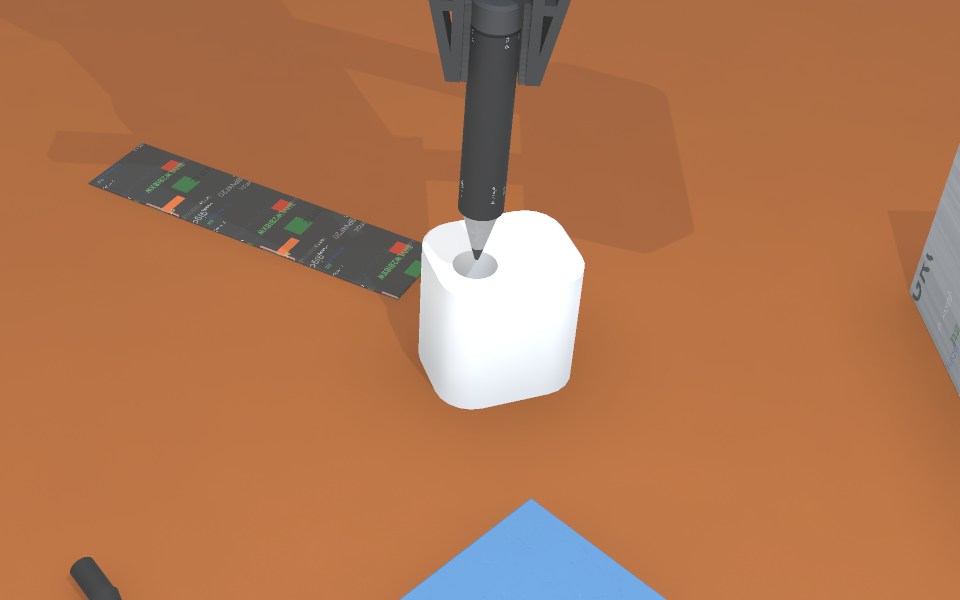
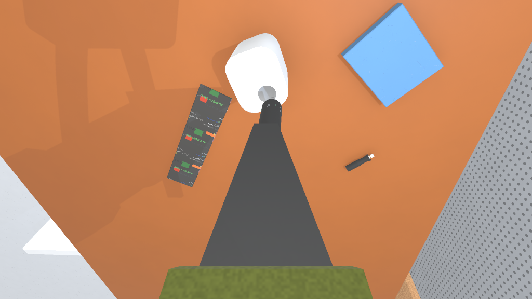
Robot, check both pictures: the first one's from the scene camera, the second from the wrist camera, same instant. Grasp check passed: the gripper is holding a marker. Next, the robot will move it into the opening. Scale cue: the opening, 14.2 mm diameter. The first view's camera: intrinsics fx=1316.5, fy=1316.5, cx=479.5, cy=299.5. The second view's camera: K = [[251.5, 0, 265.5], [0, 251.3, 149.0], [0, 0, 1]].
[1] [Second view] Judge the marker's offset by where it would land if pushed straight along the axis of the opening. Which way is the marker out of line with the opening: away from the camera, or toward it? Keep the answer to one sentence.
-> It is out of line toward the camera.
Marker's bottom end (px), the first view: (476, 258)
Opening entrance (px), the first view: (475, 264)
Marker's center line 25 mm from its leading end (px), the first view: (482, 190)
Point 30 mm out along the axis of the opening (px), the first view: (480, 185)
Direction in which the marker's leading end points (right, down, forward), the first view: [-0.07, 0.77, 0.63]
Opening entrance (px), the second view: (267, 94)
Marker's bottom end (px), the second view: (273, 97)
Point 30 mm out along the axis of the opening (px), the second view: (264, 111)
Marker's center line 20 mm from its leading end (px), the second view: (271, 108)
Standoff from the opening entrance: 6.2 mm
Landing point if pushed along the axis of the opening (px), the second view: (273, 94)
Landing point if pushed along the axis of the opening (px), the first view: (475, 274)

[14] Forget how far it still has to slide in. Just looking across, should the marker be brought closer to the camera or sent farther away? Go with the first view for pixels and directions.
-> farther away

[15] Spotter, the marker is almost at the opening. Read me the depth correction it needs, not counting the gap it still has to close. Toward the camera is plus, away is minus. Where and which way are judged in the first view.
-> -4.8 mm
